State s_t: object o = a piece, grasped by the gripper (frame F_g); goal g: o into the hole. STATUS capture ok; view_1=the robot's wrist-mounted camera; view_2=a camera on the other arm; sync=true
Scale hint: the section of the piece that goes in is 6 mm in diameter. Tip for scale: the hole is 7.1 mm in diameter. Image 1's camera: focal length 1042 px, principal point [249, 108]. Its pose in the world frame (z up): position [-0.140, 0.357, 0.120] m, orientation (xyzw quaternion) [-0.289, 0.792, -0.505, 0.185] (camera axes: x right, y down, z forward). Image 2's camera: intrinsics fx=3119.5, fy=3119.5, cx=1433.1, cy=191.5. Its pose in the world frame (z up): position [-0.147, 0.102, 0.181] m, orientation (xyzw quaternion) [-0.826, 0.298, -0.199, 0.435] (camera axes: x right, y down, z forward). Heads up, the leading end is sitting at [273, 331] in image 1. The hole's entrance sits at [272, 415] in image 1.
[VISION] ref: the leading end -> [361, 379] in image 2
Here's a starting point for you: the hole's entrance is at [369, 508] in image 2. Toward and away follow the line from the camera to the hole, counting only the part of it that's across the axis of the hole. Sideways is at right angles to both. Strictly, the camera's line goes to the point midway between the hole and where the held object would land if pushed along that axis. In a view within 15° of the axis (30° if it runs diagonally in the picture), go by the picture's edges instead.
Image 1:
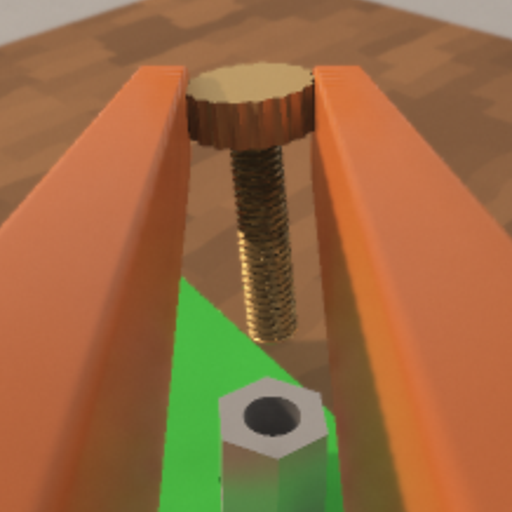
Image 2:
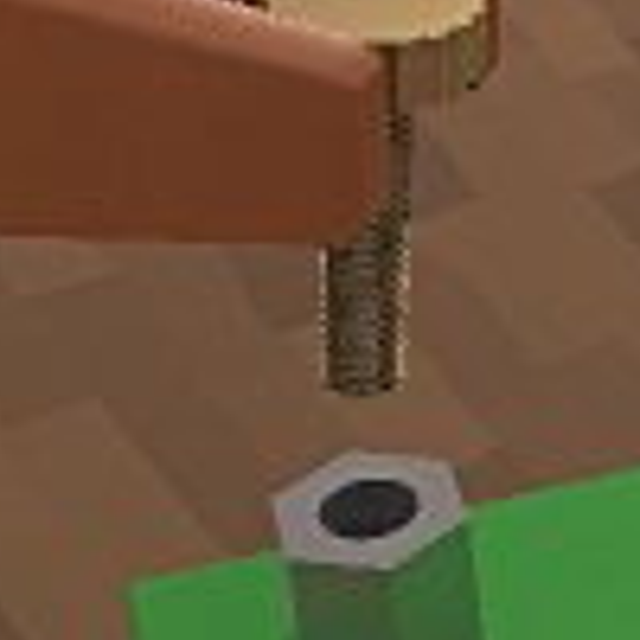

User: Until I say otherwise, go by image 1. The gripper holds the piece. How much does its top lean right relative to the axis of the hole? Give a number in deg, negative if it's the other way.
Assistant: -5

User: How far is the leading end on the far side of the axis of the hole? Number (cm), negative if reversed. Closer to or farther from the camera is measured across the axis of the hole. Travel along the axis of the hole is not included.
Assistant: +0.09

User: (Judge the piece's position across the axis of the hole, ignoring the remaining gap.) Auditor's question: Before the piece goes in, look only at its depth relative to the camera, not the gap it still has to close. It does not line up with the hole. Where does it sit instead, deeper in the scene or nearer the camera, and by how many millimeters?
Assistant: Deeper in the scene, 0.9 mm

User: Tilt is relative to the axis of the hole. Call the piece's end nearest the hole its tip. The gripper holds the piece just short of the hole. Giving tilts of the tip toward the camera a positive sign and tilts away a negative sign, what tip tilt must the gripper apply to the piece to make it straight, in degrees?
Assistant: -6°

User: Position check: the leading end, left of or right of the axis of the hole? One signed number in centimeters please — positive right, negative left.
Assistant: 0.00
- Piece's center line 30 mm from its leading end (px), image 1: [249, 88]
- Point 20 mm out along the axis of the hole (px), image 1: [273, 277]
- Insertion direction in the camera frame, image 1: [0.00, 0.91, 0.42]
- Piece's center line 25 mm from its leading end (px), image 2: [370, 68]
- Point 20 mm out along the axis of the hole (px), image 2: [335, 282]
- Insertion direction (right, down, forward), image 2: [-0.07, 0.84, 0.54]
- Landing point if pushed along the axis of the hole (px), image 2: [380, 510]
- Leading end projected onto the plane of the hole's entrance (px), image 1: [272, 410]
